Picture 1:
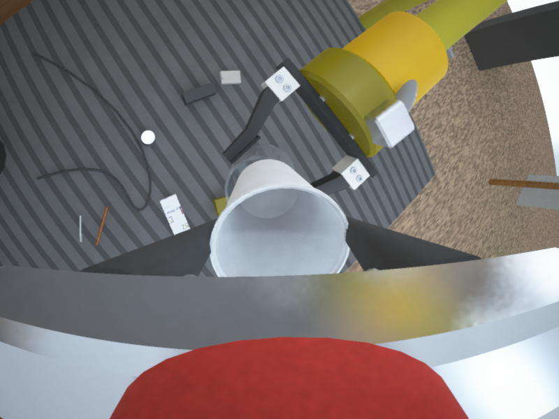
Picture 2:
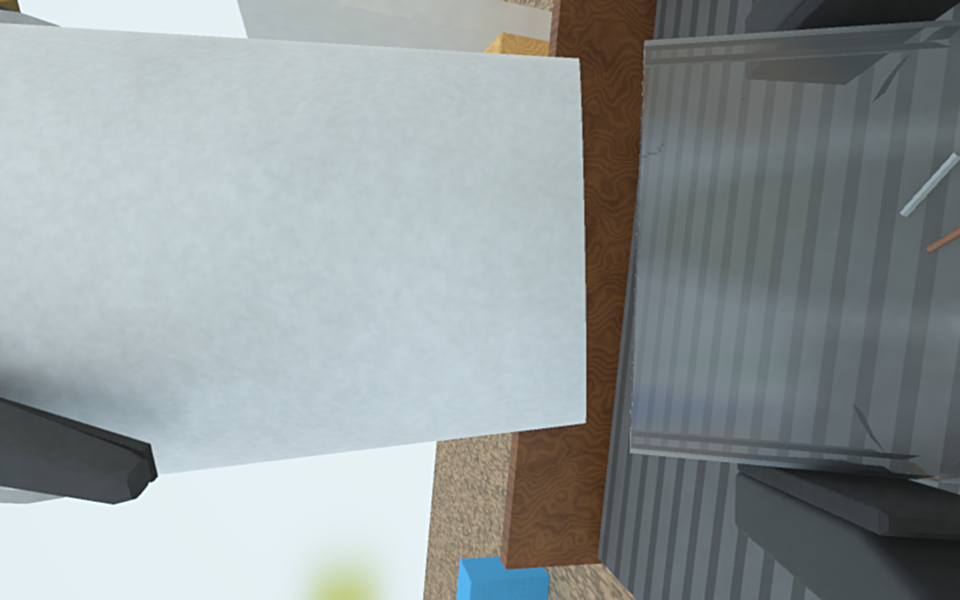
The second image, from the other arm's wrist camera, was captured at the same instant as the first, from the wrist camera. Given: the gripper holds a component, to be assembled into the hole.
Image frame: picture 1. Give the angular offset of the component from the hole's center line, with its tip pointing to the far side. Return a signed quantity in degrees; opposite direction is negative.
1
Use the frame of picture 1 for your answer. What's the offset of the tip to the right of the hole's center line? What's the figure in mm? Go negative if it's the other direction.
4
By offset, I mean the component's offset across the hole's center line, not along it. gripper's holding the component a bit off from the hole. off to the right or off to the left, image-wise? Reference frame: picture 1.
to the right
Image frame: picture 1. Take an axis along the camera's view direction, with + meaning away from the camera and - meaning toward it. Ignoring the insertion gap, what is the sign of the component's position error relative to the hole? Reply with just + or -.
-
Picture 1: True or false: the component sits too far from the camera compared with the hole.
False
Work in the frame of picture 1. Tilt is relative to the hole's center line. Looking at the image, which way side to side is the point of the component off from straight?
Left
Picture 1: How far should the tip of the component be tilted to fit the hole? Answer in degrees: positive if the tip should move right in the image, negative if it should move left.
+6°
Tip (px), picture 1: [267, 190]
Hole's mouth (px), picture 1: [261, 191]
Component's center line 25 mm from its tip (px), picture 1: [271, 207]
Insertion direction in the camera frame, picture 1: [-0.02, -0.45, 0.89]
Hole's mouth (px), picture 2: [636, 252]
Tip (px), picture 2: [581, 245]
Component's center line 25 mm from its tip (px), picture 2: [372, 252]
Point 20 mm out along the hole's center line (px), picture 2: [477, 250]
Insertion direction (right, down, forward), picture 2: [0.97, 0.03, -0.24]
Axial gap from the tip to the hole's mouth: 6 mm
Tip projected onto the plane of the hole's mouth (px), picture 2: [637, 246]
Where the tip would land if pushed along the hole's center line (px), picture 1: [268, 186]
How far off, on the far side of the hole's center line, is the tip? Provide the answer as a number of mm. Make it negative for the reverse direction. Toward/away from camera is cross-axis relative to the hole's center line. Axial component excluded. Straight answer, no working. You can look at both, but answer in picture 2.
-6
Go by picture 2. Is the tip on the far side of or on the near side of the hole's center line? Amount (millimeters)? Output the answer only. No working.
6 mm to the near side
